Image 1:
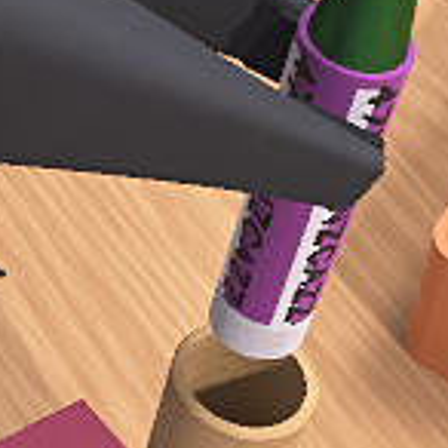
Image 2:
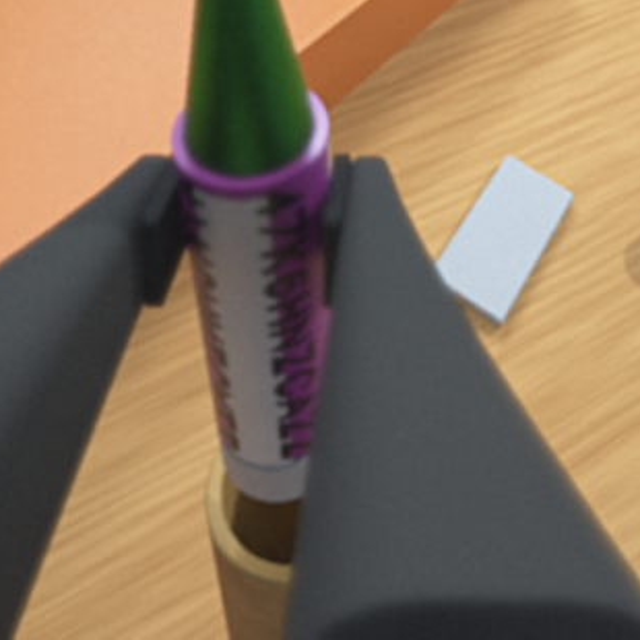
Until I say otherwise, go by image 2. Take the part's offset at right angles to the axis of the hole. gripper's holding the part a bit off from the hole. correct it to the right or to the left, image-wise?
to the right
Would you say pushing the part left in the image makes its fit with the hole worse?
Yes
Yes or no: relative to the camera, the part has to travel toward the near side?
No
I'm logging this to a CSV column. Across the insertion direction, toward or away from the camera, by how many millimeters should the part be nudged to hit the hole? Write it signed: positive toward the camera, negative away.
-0.8
